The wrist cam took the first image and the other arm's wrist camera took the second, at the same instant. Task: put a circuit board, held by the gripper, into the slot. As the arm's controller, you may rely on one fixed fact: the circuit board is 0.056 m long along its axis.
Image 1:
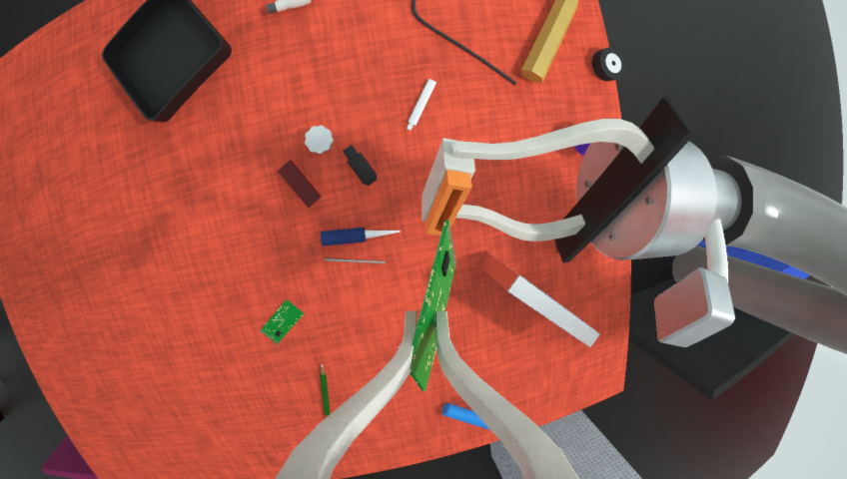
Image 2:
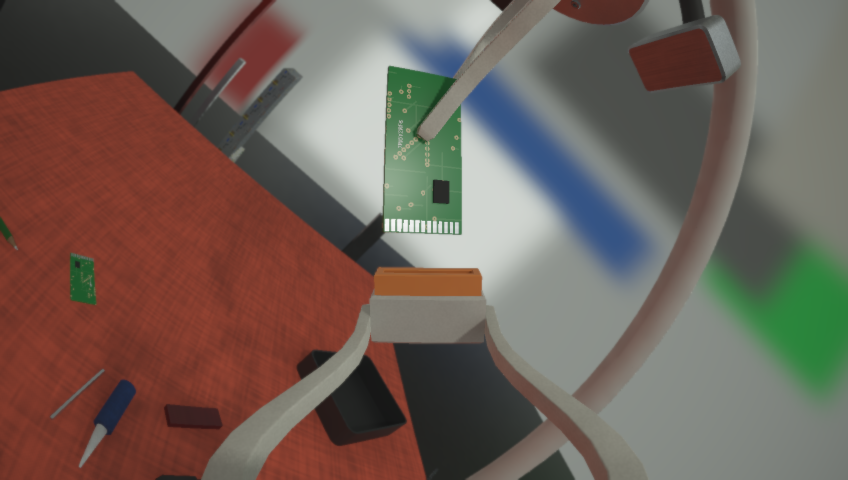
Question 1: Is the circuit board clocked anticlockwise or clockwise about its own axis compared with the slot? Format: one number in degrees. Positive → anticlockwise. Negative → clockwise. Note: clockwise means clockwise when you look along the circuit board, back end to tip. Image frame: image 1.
24

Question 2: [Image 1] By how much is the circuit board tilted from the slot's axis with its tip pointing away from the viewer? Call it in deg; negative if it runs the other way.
4

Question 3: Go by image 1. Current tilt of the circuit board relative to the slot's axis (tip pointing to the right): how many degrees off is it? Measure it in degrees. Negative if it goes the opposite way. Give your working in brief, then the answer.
Tip at [451, 242]
50 mm back along its center line: [421, 363]
If it were straight, that would be at [456, 369]
The difference has a component of 34.5 px to the left
At about 3.03 px/mm, that's 34.5 / 3.03 = 11.4 mm
Its back end leans asin(11.4 / 50) = 13° that way, so its tip points to the right
=> 13

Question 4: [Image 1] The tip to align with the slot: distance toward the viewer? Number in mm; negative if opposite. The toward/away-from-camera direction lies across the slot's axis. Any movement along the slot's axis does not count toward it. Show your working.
Image 1: tip at [451, 242], slot at [447, 212]
Image 2: tip at [423, 233], slot at [428, 271]
Let g be the gap along the axis, d the offset away from image 1's camera, and s the offset to the right in image 1
s ≈ 1.1 mm
In image 1 it looks 11.6 mm out along the axis: 0.8 g + 0.59 d = 11.6
In image 2 it looks -1.6 mm across the axis (right is positive): -0.95 d + 0.31 s = -1.6
Solving: g = 13.0 mm, d = 2.0 mm
=> 2.0

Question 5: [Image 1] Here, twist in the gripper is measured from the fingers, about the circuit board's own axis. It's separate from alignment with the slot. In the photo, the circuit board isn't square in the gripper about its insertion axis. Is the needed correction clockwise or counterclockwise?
Clockwise

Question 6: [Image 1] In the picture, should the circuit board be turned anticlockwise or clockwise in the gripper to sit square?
clockwise

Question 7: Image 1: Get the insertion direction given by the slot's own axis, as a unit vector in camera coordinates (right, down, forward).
[0.00, -0.84, 0.54]

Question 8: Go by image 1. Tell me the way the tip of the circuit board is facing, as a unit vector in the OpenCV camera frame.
[0.23, -0.79, 0.57]

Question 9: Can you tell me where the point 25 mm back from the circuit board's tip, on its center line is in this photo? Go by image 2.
[424, 157]

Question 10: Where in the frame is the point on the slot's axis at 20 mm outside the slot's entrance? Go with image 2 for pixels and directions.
[428, 211]

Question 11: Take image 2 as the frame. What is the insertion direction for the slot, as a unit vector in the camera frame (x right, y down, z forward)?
[-0.01, 0.98, 0.19]

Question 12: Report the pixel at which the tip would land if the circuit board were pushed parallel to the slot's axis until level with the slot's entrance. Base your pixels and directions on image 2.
[423, 272]

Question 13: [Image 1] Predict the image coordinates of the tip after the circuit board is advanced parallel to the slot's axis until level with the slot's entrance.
[449, 215]
